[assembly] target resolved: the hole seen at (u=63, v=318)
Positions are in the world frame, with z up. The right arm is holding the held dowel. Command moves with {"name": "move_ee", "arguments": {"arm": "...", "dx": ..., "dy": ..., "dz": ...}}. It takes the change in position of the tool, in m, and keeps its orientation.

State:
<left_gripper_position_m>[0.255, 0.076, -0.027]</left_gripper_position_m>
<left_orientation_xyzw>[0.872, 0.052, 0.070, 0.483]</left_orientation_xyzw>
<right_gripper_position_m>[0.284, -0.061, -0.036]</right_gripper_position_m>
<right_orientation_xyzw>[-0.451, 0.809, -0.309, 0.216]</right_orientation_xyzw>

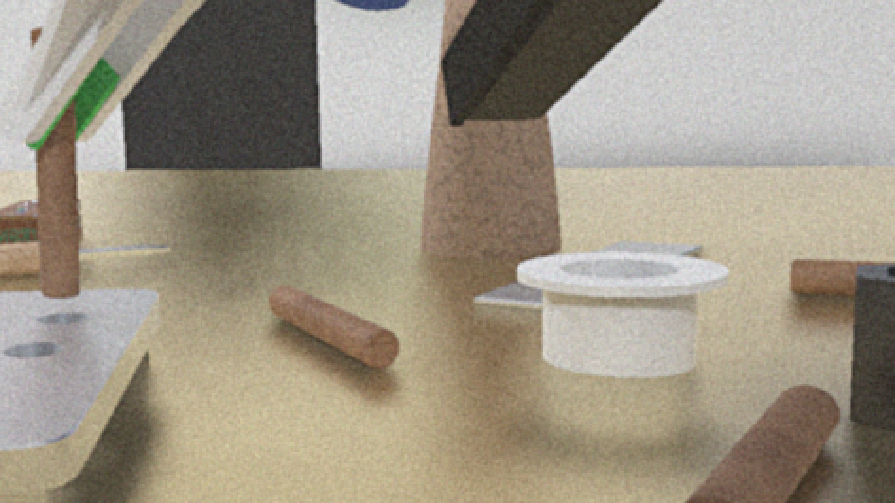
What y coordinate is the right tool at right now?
-0.061
